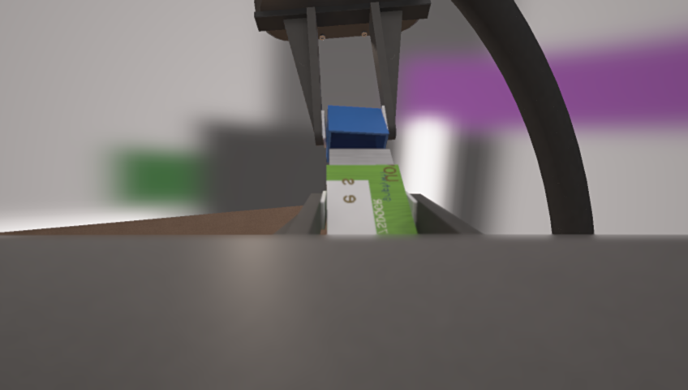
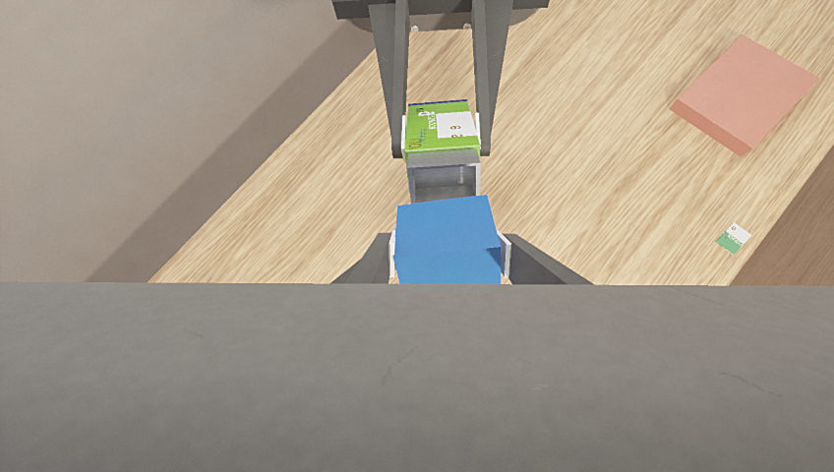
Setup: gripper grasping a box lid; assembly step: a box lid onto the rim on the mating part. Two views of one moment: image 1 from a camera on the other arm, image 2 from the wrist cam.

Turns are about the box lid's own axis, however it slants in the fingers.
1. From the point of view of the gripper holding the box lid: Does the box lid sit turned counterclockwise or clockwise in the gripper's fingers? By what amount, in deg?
9° counterclockwise
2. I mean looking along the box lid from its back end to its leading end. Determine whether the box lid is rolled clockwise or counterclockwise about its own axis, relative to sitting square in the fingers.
counterclockwise
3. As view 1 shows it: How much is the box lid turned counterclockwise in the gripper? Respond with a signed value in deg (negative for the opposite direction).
-9
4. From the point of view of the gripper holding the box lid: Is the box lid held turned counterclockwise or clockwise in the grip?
counterclockwise
